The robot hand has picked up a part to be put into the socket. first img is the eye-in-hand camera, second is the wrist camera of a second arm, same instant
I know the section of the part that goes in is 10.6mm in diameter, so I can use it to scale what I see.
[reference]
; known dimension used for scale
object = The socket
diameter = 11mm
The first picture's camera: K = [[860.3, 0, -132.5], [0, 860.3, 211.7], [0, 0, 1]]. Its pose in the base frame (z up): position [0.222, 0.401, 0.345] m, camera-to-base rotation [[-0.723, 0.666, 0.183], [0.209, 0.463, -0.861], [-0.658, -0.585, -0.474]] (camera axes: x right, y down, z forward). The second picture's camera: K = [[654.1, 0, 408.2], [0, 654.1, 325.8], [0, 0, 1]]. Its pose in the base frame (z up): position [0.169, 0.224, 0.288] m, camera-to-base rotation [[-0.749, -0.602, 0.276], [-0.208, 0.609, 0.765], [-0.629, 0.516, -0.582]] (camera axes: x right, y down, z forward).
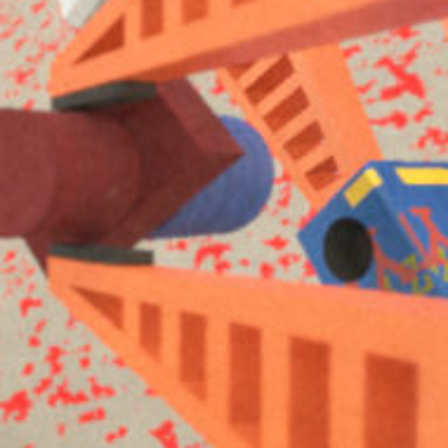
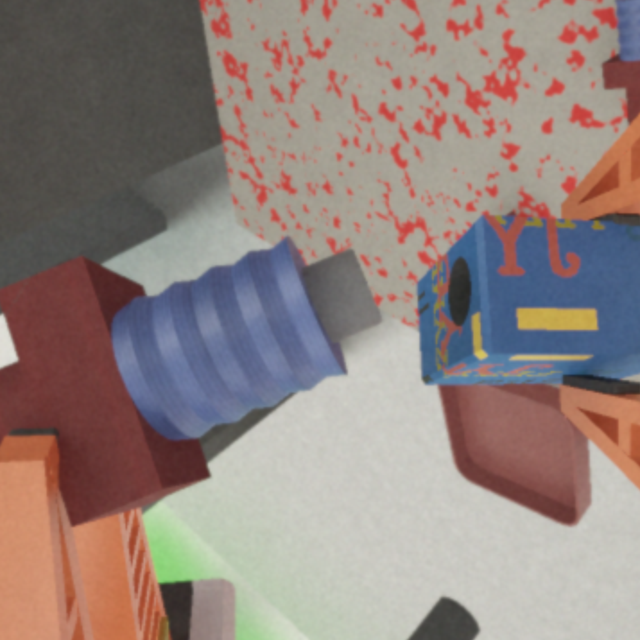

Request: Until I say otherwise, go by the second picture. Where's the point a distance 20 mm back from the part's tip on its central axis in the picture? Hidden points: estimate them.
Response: (224, 344)
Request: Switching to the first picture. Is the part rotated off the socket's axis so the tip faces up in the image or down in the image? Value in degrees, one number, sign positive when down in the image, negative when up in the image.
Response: -1.4
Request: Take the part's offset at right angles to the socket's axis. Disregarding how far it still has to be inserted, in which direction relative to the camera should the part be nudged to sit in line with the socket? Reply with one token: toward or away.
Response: toward
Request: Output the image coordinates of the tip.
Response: (235, 175)
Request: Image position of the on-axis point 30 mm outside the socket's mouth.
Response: (186, 251)
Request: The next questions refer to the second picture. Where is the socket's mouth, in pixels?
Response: (459, 291)
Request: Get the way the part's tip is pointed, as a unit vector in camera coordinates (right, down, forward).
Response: [0.92, -0.38, 0.03]
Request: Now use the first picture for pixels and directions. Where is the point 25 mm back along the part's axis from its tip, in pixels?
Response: (152, 174)
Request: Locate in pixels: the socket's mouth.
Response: (347, 249)
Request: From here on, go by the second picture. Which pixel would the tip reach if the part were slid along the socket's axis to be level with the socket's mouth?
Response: (491, 288)
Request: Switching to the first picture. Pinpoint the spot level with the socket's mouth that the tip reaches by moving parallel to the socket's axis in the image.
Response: (322, 176)
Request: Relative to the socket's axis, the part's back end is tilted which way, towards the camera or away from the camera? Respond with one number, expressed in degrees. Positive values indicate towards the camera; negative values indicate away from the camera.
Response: 26.5
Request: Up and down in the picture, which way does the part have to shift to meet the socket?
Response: Down
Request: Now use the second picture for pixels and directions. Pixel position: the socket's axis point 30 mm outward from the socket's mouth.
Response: (262, 286)
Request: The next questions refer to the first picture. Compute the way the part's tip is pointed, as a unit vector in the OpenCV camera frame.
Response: [0.76, -0.02, 0.64]
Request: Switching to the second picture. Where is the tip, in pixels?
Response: (368, 284)
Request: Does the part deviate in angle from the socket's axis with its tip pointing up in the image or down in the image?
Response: Up
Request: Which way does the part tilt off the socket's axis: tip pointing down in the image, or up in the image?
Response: Up
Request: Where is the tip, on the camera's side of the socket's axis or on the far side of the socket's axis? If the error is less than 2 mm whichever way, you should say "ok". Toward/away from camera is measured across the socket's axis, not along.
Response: Camera's side
